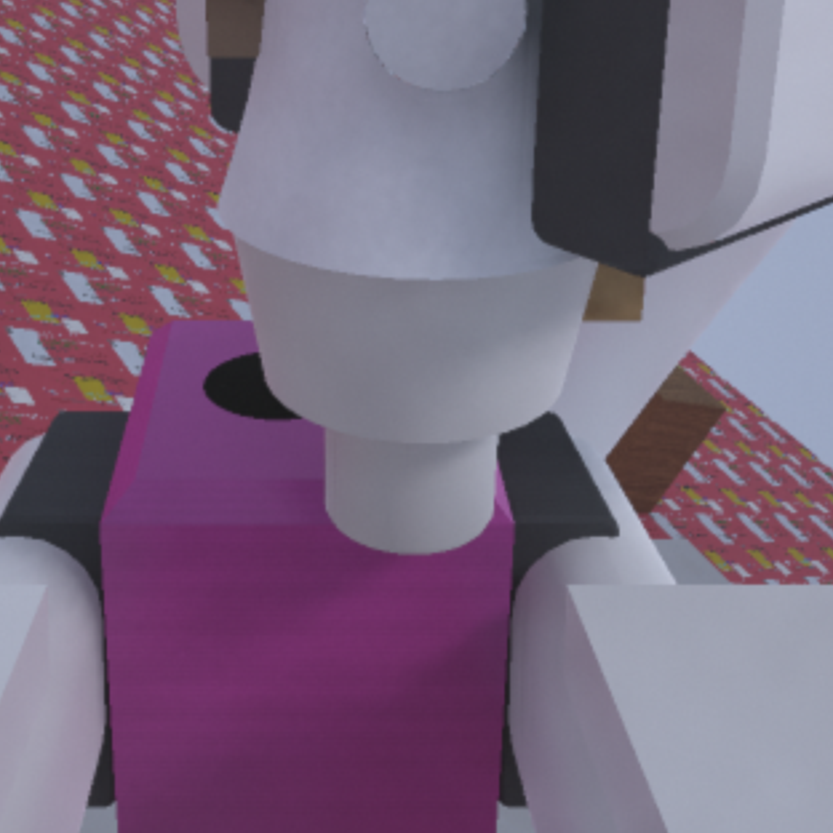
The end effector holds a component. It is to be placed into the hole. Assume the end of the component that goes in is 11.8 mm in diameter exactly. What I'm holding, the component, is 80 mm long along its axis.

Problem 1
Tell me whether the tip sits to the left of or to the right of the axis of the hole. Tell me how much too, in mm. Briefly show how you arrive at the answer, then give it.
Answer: Tip at (408, 507), hole at (279, 383)
Gap along the axis ≈ 0.1 mm
Pushed straight in, it lands at (408, 509)
Its miss has a component of 129.3 px to the right
Scale that way ≈ 13.03 px/mm
Offset = 129.3 / 13.03 = 9.9 mm
Answer: 9.9 mm right
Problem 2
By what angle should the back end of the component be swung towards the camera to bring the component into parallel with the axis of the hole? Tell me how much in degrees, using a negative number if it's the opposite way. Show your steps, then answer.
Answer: If it were straight, the component would be seen about 58° from end-on
It's seen about 58° from end-on
Its back end leans 58 - 58 = 0°
Answer: 0
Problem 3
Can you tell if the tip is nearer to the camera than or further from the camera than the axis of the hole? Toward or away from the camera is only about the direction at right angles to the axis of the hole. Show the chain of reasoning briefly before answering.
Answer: Tip at (408, 507), hole at (279, 383)
Gap along the axis ≈ 0.1 mm
Pushed straight in, it lands at (408, 509)
Its miss has a component of 123.3 px nearer to the camera
Scale that way ≈ 6.52 px/mm
Offset = 123.3 / 6.52 = 18.9 mm
Answer: Nearer
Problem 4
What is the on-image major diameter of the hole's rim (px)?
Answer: 151
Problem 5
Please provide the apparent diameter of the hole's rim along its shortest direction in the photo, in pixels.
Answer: 69
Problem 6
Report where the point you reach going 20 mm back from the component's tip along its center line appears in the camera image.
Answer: (416, 239)
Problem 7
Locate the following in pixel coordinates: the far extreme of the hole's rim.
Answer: (282, 350)
